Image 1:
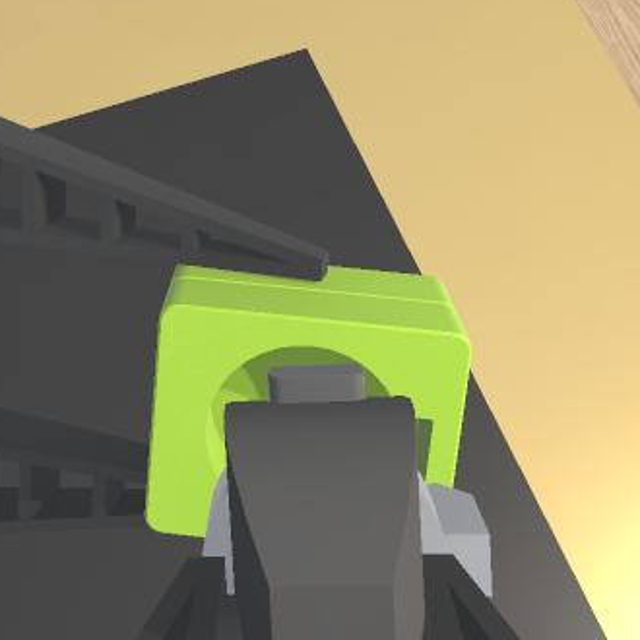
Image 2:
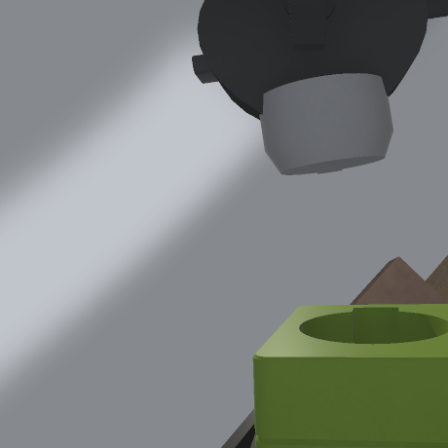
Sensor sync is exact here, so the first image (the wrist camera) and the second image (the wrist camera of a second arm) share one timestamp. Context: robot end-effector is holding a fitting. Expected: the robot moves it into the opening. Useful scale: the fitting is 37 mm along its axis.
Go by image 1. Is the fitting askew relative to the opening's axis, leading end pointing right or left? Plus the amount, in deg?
0°
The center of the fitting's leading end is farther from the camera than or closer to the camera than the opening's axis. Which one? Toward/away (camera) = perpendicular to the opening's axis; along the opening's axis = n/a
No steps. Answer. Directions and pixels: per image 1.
closer
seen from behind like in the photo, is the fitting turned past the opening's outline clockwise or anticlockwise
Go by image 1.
anticlockwise
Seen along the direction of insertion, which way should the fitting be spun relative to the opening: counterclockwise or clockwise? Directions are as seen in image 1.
It should be spun clockwise.
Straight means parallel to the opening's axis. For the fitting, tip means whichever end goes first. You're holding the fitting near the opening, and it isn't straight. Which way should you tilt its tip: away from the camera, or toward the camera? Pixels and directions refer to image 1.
toward
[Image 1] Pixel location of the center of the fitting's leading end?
(319, 508)
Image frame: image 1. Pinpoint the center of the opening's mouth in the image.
(302, 437)
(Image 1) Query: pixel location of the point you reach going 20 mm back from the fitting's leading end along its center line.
(328, 606)
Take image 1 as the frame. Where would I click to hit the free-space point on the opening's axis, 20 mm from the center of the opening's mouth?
(306, 519)
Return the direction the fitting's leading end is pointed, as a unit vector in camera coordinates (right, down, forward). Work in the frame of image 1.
[0.09, -0.08, 0.99]
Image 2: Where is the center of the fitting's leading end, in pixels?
(332, 166)
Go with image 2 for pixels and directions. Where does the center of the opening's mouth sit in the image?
(374, 324)
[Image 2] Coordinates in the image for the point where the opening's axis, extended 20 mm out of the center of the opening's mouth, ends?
(370, 211)
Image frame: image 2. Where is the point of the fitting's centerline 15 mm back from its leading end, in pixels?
(320, 83)
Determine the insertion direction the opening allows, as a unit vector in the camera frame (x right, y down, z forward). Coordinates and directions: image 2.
[0.03, 1.00, -0.02]
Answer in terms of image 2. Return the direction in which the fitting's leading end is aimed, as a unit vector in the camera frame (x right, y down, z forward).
[0.15, 0.99, -0.02]
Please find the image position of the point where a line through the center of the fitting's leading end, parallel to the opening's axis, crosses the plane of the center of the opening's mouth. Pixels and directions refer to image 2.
(337, 324)
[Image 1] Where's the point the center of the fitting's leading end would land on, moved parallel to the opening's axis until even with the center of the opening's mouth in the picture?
(312, 393)
